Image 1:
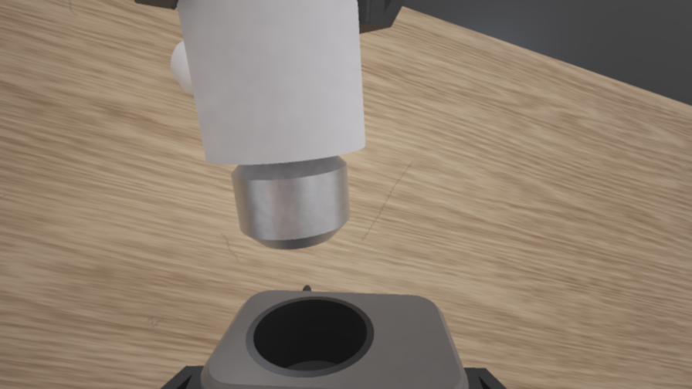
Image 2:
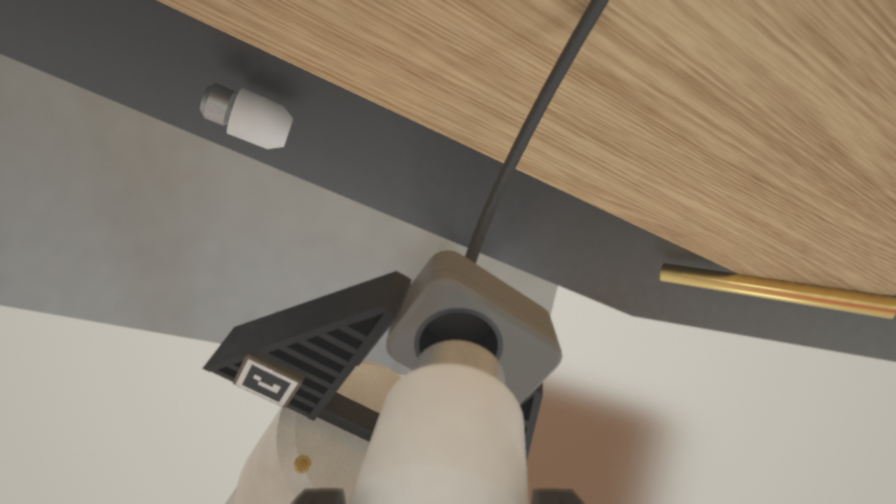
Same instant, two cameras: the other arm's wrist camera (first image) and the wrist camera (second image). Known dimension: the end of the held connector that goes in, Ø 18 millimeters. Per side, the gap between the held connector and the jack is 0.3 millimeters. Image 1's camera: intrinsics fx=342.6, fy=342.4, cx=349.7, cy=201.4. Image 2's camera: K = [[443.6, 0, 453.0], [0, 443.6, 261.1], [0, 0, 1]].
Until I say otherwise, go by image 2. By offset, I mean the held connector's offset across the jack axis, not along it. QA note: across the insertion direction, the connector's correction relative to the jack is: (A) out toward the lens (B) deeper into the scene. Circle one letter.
B
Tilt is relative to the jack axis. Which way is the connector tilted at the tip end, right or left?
Right
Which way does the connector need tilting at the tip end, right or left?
Left
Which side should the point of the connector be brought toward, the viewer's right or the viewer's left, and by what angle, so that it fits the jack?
The viewer's left, 4°
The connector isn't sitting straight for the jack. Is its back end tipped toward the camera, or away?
Toward
